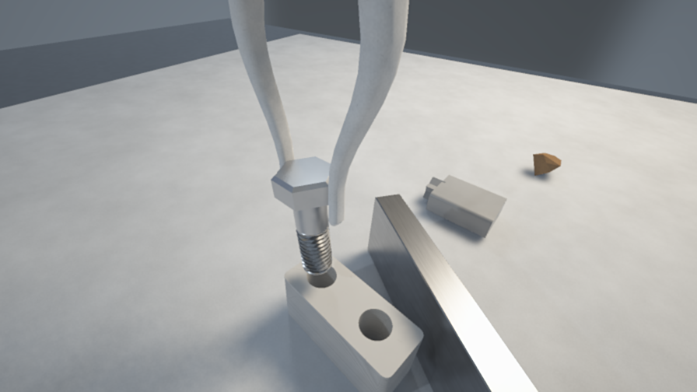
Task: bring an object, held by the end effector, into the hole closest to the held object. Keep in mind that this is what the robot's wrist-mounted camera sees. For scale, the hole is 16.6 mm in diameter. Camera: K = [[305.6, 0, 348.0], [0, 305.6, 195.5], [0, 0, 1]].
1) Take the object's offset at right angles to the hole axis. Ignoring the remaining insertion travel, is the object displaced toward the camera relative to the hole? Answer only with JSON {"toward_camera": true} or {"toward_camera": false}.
{"toward_camera": true}
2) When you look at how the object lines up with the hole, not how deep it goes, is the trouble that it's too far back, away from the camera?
No
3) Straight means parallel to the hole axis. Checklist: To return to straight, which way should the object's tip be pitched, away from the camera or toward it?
The tip should be pitched 3° away from the camera.
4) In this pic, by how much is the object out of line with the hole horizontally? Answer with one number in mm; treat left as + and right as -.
+2 mm
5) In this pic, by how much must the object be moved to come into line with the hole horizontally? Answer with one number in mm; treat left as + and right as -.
-2 mm
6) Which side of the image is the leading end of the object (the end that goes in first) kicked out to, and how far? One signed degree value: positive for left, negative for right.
-5°
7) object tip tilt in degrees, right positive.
5
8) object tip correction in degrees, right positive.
-5
